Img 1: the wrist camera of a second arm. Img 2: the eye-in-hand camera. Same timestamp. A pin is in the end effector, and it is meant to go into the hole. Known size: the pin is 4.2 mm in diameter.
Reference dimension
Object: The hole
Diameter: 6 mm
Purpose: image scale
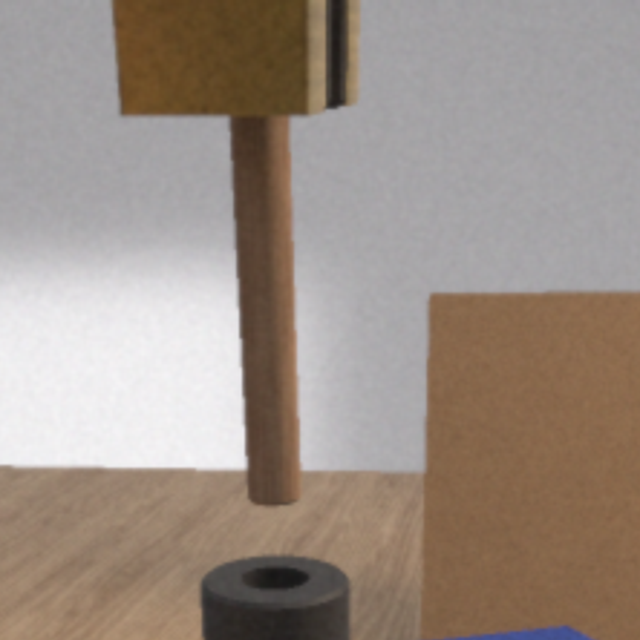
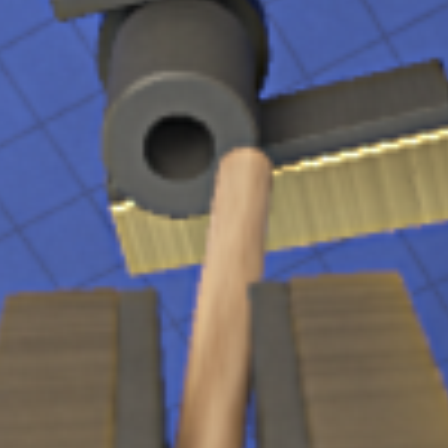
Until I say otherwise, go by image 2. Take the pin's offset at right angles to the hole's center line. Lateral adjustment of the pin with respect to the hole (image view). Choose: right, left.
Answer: Left

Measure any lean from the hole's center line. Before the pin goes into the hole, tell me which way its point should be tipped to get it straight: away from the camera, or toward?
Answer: Away

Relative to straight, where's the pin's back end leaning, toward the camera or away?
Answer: It's leaning away from the camera.

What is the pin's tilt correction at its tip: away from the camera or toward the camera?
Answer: The tip needs 2° away from the camera.

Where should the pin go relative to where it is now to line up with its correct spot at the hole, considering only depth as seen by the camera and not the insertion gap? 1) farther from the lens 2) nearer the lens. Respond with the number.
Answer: 1

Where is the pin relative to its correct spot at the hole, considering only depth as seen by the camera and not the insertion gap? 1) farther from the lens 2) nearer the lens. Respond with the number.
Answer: 2

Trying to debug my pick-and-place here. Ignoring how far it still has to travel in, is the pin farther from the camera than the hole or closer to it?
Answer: Closer

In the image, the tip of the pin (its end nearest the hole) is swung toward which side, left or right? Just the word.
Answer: right
